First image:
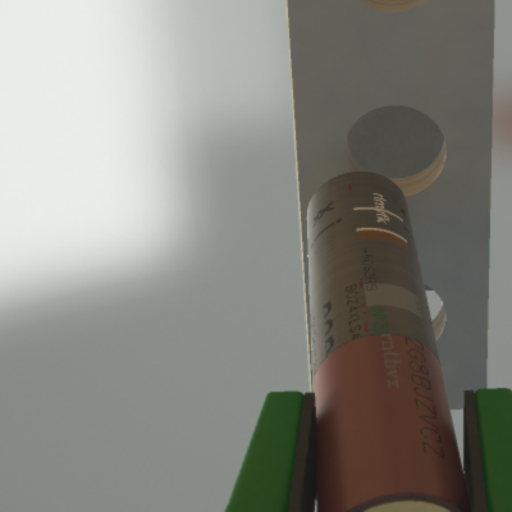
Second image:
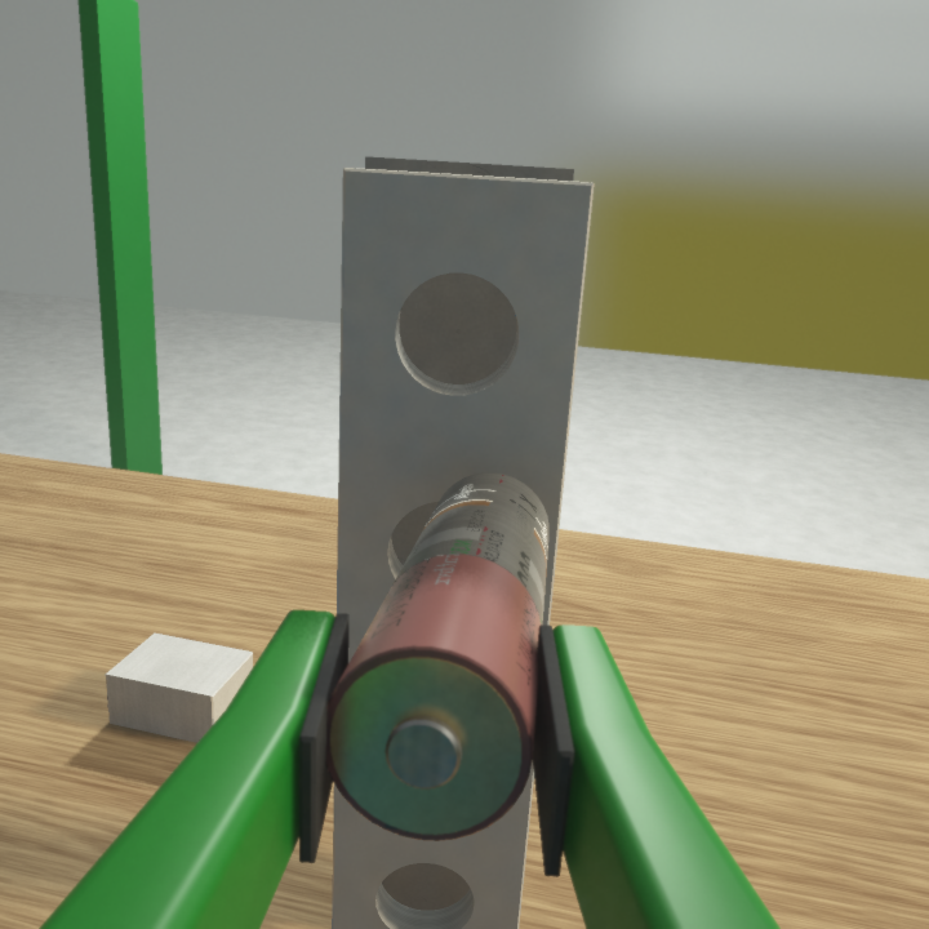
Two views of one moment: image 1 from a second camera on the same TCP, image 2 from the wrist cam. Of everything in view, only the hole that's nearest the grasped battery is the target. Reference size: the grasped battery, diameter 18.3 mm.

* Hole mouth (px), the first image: (395, 152)
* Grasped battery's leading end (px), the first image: (357, 212)
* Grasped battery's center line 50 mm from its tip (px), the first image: (385, 441)
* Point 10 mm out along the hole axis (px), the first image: (394, 178)
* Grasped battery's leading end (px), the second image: (490, 528)
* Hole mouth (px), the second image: (444, 554)
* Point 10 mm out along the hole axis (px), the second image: (442, 581)
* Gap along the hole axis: 7.5 mm
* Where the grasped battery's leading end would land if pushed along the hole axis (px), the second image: (489, 511)
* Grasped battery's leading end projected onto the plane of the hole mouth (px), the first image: (359, 192)
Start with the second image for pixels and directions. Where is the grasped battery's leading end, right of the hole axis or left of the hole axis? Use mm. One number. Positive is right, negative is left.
7.3
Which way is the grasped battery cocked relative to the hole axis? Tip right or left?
Right
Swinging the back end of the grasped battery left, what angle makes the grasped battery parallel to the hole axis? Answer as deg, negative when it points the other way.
-6
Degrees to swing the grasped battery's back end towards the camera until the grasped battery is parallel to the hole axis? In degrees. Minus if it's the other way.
-6
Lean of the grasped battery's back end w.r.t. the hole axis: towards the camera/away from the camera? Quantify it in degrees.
Towards, 6°
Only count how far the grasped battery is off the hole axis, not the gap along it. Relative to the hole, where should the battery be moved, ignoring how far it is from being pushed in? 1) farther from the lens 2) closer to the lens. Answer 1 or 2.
1
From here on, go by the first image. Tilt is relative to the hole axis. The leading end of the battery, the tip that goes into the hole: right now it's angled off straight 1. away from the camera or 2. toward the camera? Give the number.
2
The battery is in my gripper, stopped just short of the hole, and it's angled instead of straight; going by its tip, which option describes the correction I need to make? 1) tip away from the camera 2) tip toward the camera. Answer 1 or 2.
1
